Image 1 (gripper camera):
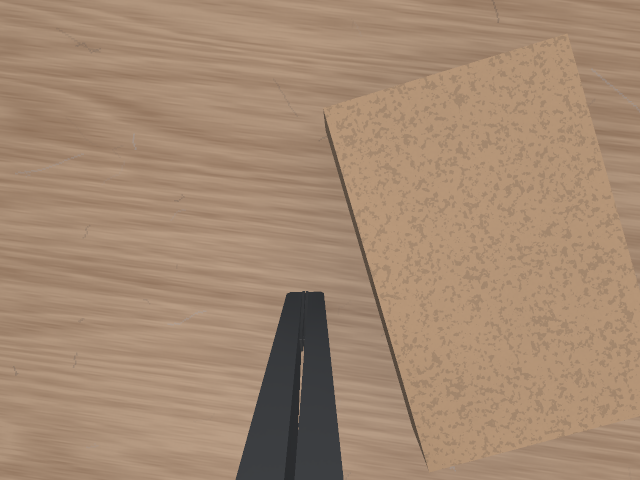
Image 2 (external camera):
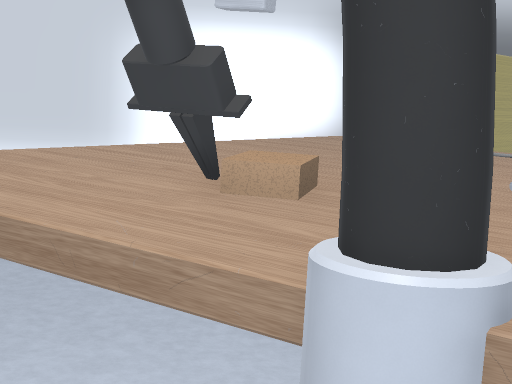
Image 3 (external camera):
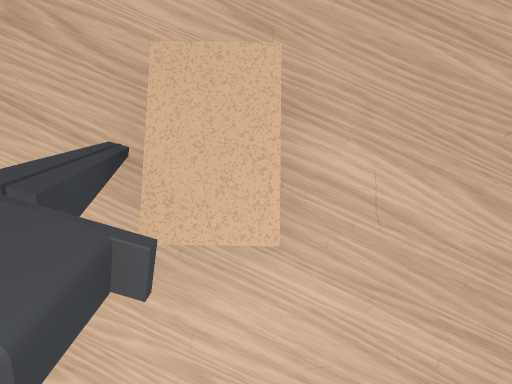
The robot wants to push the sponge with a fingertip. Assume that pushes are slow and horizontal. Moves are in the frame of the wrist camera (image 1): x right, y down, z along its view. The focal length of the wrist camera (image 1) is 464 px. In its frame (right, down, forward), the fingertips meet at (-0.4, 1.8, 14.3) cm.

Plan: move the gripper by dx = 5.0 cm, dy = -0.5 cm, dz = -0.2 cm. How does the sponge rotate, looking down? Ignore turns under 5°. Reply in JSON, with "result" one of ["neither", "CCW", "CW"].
{"result": "CCW"}

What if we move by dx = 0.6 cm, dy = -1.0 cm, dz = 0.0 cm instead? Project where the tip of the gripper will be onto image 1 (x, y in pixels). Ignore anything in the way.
(325, 265)

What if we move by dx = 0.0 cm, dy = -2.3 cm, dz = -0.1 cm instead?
(307, 223)
